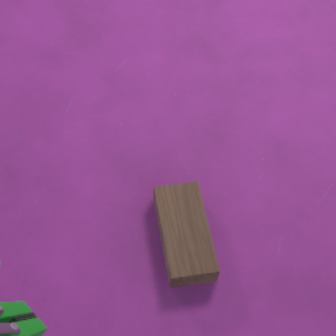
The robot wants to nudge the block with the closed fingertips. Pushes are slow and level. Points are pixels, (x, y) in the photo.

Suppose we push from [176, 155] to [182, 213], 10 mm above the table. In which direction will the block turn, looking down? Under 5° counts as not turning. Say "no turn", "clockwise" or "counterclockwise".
no turn

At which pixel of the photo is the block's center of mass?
[184, 232]

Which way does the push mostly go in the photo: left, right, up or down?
down
